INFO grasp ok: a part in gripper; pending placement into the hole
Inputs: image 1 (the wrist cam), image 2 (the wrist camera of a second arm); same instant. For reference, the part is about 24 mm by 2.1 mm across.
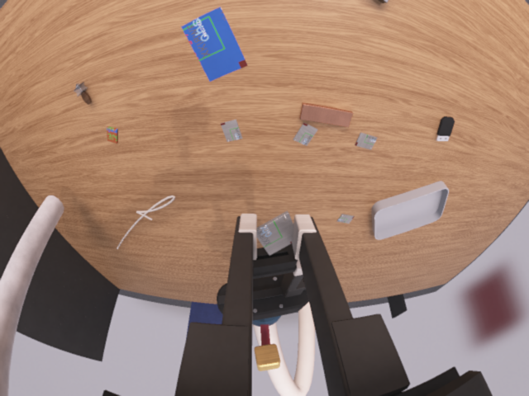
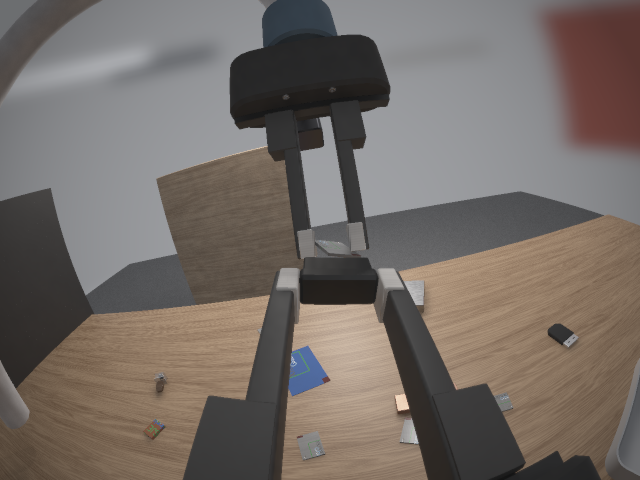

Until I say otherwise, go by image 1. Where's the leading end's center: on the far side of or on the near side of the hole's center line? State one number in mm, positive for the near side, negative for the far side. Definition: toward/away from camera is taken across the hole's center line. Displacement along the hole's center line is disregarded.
-2
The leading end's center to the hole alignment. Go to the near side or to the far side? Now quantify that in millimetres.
2 mm to the near side
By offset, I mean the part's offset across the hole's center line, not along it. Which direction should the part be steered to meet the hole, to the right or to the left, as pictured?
It should be steered to the left.
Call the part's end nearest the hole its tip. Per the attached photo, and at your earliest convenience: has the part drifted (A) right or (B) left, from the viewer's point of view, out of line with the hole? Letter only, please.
A
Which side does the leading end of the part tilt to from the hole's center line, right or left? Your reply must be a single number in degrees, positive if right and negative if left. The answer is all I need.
20.8
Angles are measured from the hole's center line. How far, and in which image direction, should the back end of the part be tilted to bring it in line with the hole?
20.8° to the right
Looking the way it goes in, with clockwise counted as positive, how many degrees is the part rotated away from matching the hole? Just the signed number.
-12.6
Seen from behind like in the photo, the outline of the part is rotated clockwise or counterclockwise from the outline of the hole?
counterclockwise
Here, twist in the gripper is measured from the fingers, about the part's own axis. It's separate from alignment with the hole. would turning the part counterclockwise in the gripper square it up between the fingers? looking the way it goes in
no
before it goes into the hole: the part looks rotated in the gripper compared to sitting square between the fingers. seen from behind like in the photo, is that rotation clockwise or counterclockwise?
counterclockwise
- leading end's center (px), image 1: (283, 246)
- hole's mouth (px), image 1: (272, 255)
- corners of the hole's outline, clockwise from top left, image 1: (256, 256), (287, 251), (288, 254), (256, 259)
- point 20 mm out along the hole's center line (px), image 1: (274, 243)
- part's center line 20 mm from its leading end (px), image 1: (276, 231)
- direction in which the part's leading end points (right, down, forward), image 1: [0.32, 0.64, 0.70]
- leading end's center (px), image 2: (345, 255)
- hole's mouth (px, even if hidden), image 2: (335, 269)
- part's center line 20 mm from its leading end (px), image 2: (333, 246)
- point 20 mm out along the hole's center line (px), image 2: (333, 254)
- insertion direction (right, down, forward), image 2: [0.01, 0.40, -0.92]
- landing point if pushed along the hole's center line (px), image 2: (347, 267)
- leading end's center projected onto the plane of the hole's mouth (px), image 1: (281, 255)
